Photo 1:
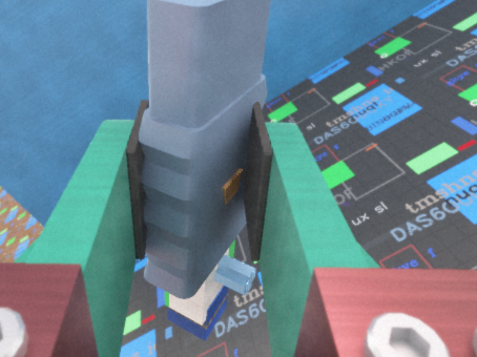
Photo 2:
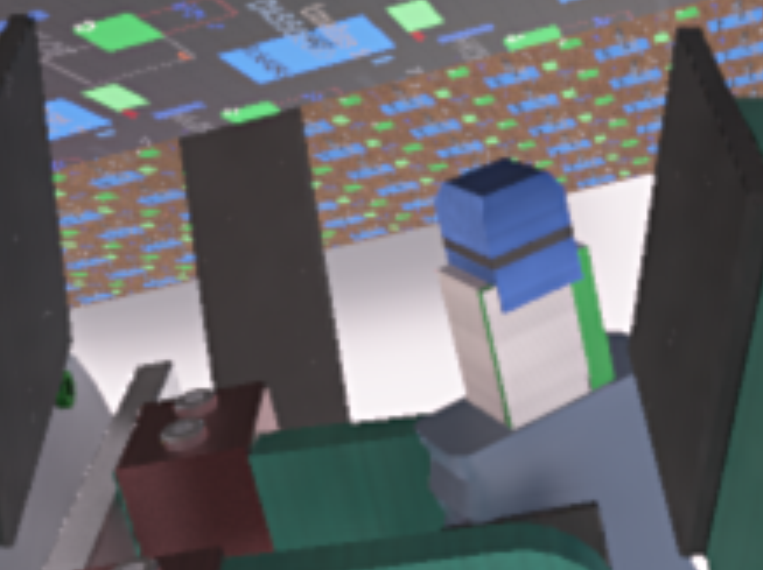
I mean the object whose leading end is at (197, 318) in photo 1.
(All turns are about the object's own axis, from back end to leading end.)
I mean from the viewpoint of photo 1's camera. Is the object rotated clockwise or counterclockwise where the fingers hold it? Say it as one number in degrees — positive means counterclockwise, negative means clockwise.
-29.9
